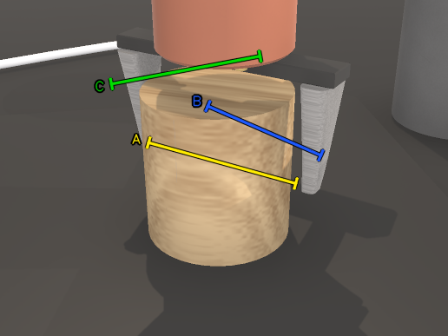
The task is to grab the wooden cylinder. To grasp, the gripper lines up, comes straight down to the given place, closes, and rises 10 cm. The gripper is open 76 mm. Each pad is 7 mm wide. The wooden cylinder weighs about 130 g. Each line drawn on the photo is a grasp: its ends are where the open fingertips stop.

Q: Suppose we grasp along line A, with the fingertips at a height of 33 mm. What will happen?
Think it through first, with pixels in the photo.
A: Open fingertips: (148, 142) and (295, 183)
Way in: clear.
The fingers overlap it by 34 mm from their tips.
Width at the pads: 64 mm
Once gripped, the pads press on it head-on.
Weight: about 130 g
Center of mass: (217, 160), 2 mm horizontally from the middle of where it's gripped
The pads can hold that.
Answer: It's held firmly, and lifts cleanly.
